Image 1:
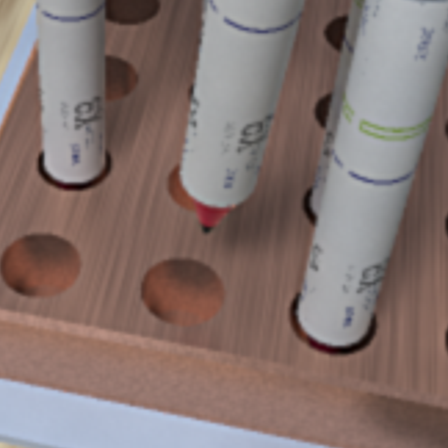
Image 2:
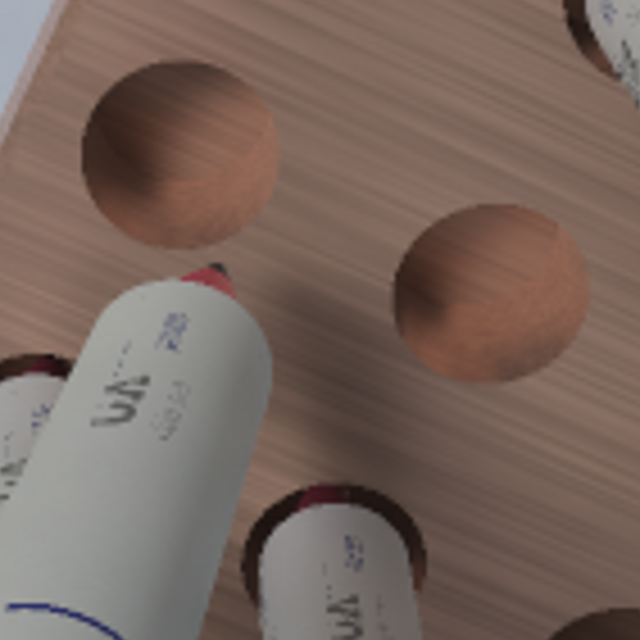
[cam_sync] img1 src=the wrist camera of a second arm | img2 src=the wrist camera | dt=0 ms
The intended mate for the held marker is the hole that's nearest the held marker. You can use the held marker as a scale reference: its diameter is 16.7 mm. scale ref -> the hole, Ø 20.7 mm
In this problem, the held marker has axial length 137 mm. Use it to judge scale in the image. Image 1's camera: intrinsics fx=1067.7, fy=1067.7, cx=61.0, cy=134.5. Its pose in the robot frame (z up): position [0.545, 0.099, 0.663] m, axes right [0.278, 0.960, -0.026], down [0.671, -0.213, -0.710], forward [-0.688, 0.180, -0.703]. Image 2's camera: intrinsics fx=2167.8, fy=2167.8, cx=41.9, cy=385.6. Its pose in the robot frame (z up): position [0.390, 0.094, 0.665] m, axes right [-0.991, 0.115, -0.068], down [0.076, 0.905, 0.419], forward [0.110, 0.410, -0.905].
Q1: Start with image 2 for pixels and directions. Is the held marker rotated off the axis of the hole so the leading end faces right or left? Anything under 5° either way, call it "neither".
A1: right

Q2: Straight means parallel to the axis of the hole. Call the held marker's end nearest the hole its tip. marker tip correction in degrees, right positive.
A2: -9

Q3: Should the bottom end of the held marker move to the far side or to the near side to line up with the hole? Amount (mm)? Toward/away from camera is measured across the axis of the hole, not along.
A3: 5.9 mm to the near side

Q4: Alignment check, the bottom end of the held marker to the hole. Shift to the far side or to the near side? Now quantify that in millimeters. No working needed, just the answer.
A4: 5.9 mm to the near side
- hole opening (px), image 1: (182, 290)
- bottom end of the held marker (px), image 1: (206, 230)
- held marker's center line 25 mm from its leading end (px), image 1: (219, 170)
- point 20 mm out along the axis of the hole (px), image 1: (187, 238)
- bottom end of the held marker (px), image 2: (217, 270)
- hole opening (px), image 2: (180, 156)
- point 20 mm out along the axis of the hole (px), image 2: (178, 224)
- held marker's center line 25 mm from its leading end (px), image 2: (175, 376)
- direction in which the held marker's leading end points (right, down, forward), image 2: [0.22, -0.42, 0.88]
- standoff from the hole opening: 16.9 mm
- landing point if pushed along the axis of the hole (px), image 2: (216, 210)
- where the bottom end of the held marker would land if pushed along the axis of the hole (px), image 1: (201, 274)

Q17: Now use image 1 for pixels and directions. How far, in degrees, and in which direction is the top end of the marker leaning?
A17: 3° to the right

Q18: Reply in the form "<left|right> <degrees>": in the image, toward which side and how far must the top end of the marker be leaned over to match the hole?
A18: left 3

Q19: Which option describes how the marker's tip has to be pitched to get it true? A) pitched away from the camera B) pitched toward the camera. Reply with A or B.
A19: B

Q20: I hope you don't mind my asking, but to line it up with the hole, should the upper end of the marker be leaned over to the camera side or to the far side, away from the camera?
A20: Far side

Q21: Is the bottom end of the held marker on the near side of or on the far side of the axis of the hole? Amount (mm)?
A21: 5.6 mm to the far side

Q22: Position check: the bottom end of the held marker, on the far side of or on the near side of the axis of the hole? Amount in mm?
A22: 5.6 mm to the far side
